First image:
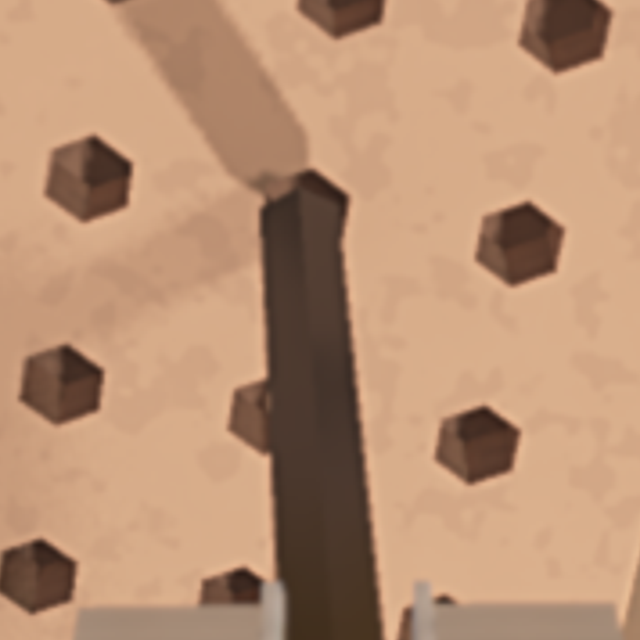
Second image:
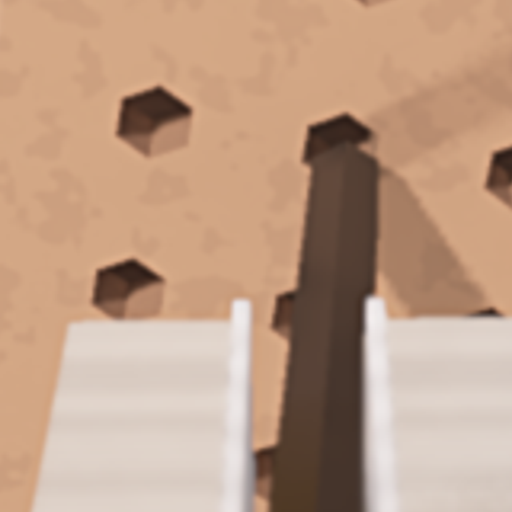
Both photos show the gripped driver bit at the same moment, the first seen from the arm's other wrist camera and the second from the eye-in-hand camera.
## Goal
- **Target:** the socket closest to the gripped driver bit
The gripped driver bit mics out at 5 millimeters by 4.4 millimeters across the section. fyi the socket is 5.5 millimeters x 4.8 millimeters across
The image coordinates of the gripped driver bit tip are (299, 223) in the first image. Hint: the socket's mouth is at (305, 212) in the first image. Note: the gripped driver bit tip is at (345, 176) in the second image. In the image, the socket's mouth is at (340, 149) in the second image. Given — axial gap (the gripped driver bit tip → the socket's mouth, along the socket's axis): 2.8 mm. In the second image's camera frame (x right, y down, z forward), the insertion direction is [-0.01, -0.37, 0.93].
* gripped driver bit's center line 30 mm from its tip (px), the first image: (325, 573)
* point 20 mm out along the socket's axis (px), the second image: (347, 317)
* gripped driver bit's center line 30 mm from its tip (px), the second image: (328, 400)
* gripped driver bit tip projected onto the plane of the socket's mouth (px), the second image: (344, 155)
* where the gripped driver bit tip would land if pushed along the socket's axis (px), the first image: (300, 204)

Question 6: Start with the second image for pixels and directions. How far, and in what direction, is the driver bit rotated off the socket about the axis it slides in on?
10 degrees counterclockwise

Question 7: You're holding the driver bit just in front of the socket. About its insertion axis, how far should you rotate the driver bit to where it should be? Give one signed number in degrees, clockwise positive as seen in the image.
+10°

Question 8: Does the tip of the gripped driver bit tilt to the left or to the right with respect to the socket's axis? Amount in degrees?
right, 3°

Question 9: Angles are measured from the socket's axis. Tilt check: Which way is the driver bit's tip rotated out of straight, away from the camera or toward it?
The tip is rotated 7° away from the camera.

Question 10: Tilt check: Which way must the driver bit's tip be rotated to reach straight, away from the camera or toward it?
The tip must be rotated 7° toward the camera.

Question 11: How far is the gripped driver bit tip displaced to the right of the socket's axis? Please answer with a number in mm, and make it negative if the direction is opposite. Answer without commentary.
0.3

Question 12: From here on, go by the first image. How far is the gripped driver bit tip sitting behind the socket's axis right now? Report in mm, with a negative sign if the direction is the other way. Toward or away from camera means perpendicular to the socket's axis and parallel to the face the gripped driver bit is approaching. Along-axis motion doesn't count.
-0.4

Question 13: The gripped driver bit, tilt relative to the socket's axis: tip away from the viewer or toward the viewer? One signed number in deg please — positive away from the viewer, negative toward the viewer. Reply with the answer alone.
-7

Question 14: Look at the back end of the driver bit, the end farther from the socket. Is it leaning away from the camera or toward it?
Away
